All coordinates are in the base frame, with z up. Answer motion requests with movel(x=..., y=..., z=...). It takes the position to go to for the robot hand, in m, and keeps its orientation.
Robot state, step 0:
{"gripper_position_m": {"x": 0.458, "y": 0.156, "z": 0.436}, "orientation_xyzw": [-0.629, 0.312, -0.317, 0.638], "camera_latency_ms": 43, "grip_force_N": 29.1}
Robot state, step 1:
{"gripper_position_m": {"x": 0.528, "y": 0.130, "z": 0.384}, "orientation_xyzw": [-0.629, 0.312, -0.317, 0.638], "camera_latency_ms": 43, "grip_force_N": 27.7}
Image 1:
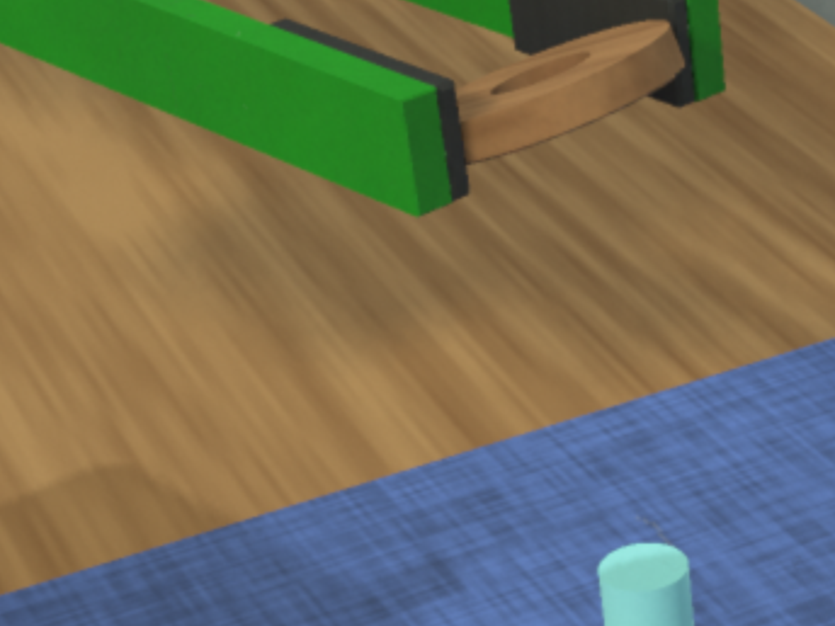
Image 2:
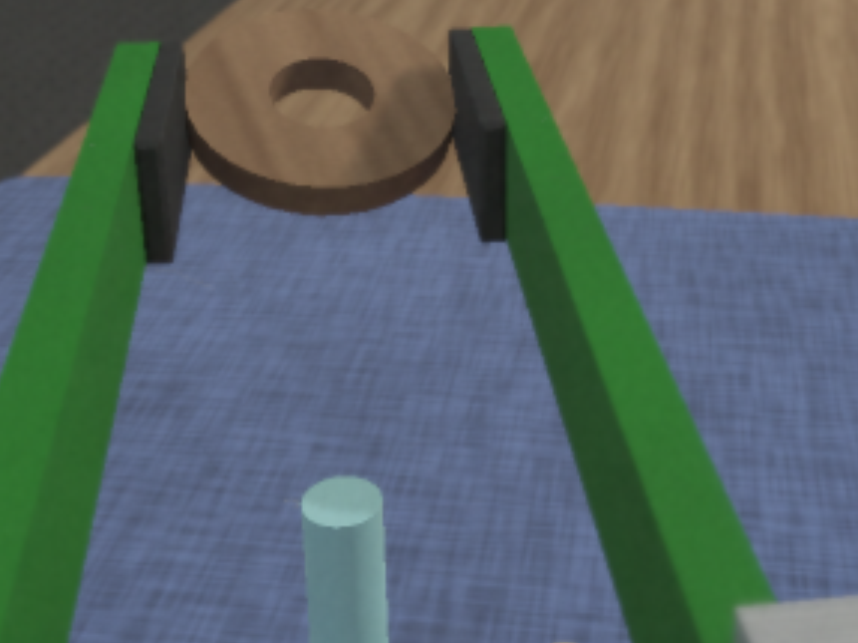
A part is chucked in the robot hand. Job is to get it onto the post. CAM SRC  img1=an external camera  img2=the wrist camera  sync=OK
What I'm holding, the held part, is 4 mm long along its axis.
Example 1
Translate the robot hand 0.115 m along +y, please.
movel(x=0.528, y=0.245, z=0.384)

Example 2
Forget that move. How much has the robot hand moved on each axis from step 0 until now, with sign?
{"x": 0.070, "y": -0.026, "z": -0.052}

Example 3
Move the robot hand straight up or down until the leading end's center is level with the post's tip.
movel(x=0.528, y=0.130, z=0.335)
